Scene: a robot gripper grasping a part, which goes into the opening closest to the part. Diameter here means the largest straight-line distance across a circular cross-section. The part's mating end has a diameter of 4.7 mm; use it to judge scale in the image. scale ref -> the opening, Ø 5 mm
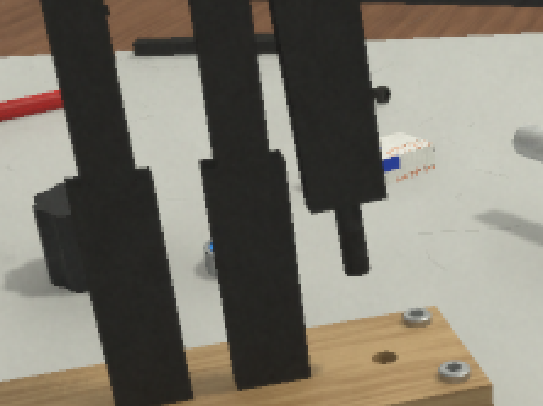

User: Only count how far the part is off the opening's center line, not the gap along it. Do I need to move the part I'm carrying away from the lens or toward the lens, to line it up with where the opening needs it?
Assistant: I need to move it away from the lens.

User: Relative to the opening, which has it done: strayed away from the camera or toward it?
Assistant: toward

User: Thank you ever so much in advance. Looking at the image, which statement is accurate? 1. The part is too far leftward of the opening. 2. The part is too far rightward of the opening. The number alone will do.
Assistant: 1

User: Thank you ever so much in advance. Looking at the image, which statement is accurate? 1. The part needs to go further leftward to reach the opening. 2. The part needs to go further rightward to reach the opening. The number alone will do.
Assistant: 2

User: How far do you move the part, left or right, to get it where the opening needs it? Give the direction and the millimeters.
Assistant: 3.6 mm right

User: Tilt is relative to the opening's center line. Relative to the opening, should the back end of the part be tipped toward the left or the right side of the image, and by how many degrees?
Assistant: Toward the right side, 4 degrees

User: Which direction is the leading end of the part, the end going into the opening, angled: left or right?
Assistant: right
